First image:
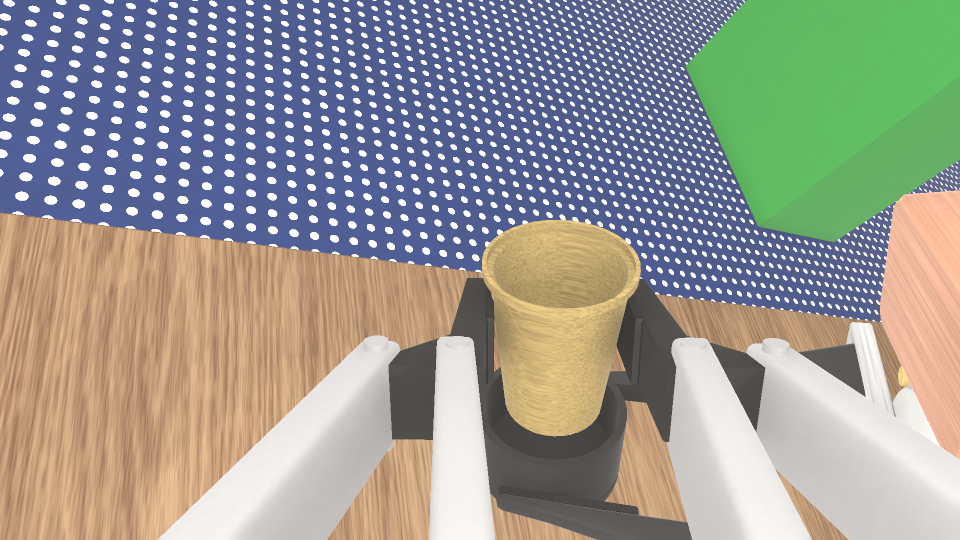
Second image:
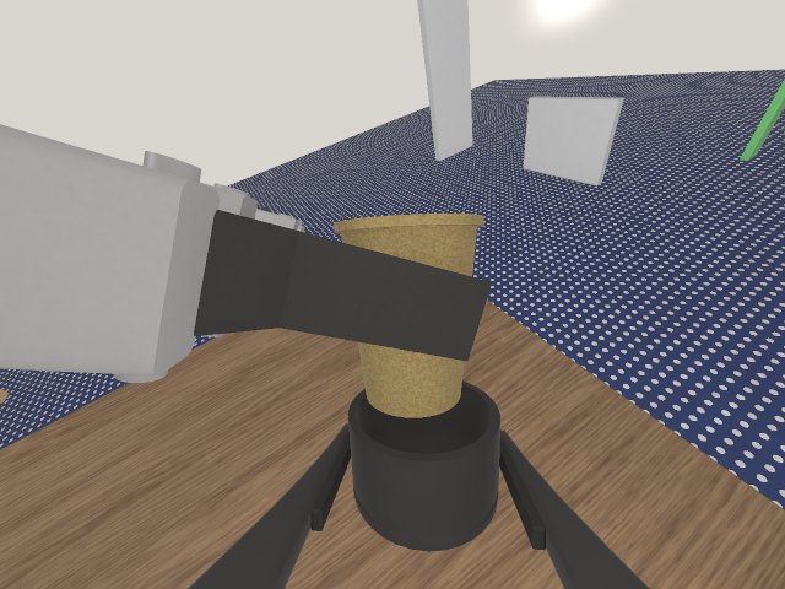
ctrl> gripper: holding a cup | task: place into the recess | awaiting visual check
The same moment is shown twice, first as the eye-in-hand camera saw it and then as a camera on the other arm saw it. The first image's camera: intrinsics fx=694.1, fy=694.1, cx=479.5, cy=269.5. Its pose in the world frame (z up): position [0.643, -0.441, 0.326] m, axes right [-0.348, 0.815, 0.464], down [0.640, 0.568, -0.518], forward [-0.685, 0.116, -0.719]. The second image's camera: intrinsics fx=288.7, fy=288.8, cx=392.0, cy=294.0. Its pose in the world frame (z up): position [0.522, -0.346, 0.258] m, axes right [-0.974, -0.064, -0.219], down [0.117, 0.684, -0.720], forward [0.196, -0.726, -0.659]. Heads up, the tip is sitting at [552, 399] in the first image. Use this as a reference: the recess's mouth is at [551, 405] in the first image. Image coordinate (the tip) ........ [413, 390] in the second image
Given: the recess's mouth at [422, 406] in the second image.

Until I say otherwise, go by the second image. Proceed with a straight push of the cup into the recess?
Yes. It's lined up and straight, so push it straight in.
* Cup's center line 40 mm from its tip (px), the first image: [559, 275]
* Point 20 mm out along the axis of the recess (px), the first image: [554, 350]
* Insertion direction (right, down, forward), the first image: [0.02, 0.81, 0.59]
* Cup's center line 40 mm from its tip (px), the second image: [408, 238]
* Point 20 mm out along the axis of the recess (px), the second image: [420, 336]
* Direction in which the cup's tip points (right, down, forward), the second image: [0.04, 0.98, 0.17]
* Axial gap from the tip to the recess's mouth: 5.1 mm
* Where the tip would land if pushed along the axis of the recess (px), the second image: [413, 407]
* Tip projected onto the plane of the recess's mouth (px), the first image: [552, 412]

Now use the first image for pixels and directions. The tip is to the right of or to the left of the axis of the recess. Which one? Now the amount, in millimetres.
Right, 0.3 mm
